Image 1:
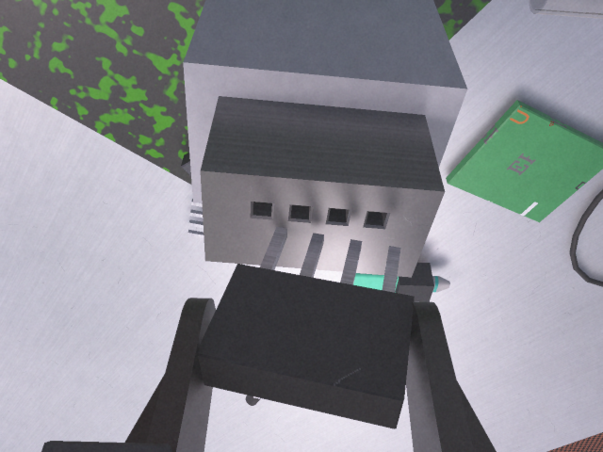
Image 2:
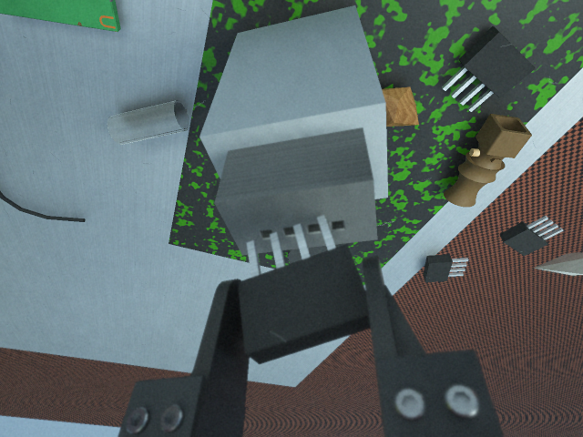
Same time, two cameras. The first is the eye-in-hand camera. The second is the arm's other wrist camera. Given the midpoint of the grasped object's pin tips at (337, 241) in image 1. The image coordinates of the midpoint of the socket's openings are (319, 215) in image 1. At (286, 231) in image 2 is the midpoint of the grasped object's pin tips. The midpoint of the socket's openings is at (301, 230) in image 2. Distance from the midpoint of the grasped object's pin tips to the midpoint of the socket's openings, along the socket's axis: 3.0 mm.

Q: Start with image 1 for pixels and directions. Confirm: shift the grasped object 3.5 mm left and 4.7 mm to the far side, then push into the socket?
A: No. That move goes the wrong way. Swing the grasped object's rear end 12° right and 5° to the far side, pivoting on its leading end. Twist it 5° clockwise, as seen from its rear end. Shift the grasped object 3.5 mm left and 4.7 mm to the near side. Then slide it straight in.
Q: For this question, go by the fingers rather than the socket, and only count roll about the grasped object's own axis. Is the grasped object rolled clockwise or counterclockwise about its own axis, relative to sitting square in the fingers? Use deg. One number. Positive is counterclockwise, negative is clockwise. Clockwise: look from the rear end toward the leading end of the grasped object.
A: -1
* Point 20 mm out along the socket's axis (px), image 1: (320, 292)
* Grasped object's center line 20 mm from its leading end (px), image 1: (317, 313)
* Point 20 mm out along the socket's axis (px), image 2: (300, 282)
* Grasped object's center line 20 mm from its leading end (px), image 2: (299, 284)
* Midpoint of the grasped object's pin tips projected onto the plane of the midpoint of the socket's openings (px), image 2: (286, 224)
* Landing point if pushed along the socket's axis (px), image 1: (336, 230)
